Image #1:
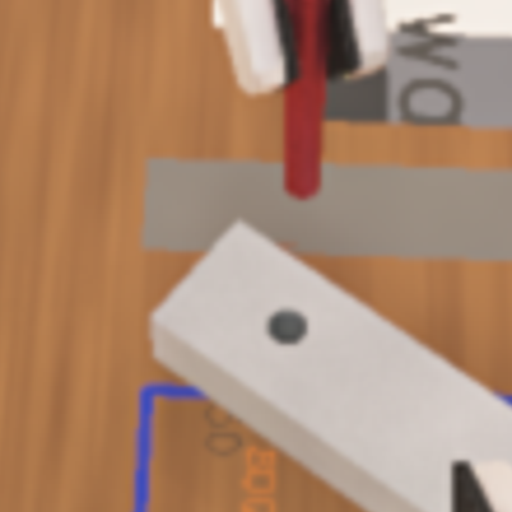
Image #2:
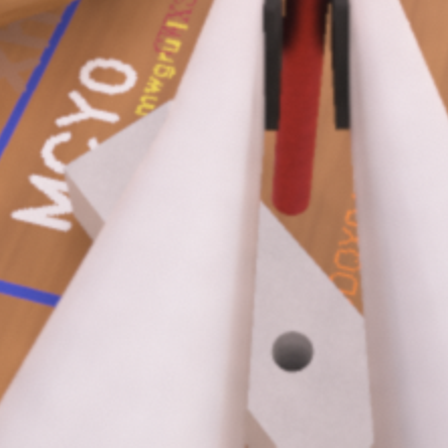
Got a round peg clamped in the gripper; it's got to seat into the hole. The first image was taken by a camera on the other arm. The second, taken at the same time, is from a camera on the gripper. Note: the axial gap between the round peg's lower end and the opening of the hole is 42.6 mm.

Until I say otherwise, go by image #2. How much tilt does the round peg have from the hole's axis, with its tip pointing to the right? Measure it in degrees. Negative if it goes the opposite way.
-2.5
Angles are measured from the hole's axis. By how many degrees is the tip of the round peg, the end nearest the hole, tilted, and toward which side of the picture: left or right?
2.5° to the left
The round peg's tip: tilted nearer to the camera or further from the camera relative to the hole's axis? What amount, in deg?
2.4 deg nearer
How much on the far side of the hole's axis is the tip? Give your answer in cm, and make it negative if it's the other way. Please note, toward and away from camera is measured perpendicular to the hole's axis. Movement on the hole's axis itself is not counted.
0.0
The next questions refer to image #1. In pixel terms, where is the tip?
(302, 183)
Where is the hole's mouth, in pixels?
(287, 326)
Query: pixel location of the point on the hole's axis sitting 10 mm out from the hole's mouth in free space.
(290, 297)
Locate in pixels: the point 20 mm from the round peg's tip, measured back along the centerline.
(304, 104)
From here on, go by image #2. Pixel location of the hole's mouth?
(292, 351)
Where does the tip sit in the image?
(290, 199)
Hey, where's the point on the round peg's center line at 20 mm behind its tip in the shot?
(298, 101)
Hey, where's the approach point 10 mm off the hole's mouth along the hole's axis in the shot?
(292, 320)
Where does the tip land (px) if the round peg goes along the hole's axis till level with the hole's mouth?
(290, 351)
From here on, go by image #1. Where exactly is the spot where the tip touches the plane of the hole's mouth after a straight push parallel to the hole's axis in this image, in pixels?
(289, 326)
